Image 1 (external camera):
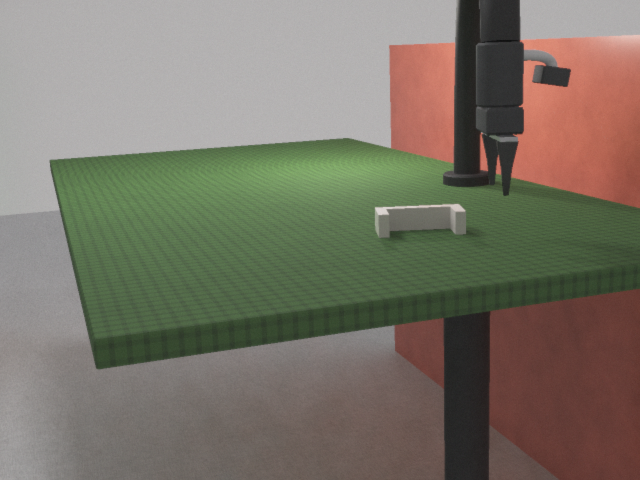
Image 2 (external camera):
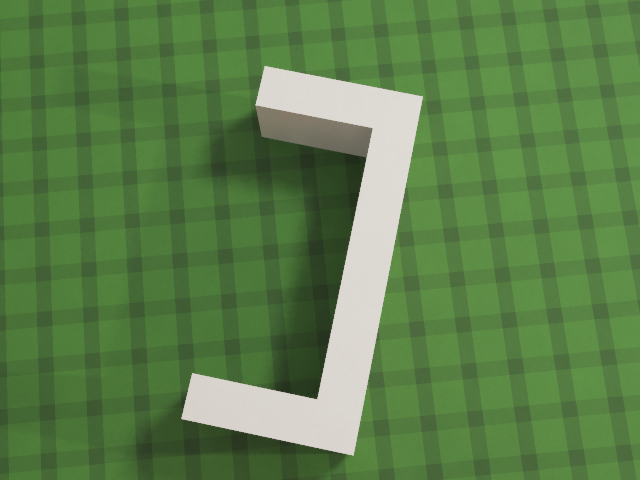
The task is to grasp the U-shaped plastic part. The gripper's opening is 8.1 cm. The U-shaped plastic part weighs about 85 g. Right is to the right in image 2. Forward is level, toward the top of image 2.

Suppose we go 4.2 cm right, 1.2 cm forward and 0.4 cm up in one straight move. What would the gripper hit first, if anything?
Nothing
